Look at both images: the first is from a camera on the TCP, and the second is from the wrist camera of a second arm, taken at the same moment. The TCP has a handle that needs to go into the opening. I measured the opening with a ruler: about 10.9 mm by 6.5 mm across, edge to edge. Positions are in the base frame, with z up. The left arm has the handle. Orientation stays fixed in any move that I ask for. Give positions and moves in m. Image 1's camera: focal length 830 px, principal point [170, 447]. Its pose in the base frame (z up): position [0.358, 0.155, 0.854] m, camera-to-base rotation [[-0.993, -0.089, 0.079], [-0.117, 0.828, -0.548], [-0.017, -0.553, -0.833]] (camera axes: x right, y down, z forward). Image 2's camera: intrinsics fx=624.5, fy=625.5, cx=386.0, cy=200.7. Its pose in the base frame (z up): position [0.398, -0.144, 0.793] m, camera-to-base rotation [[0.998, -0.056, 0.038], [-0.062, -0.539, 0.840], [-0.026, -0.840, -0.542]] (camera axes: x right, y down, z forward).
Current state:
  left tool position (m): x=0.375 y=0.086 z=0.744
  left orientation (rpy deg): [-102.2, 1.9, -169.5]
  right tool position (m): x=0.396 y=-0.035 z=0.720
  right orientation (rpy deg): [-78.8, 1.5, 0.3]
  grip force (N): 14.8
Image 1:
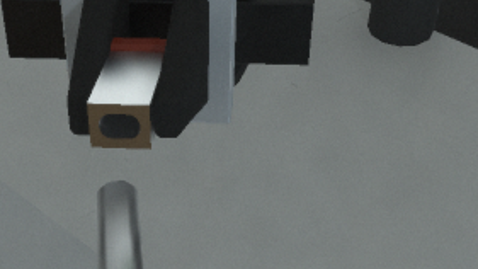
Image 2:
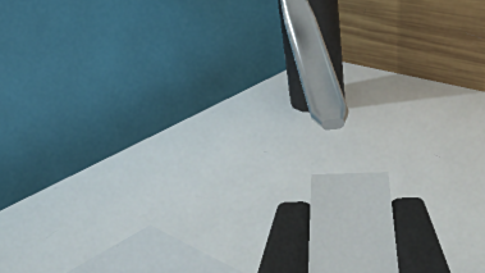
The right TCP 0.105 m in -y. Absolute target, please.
x=0.396 y=-0.140 z=0.720
